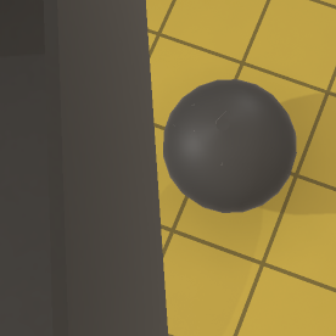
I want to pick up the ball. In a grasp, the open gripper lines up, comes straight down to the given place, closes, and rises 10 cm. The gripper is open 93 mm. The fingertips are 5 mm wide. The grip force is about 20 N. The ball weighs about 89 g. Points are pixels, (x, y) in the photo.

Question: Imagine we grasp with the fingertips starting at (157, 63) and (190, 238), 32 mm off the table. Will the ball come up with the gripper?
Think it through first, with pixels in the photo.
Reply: Way in: clear.
The fingers overlap it by 21 mm from their tips.
They only catch its edge, so the first finger pushes it aside.
Answer: No
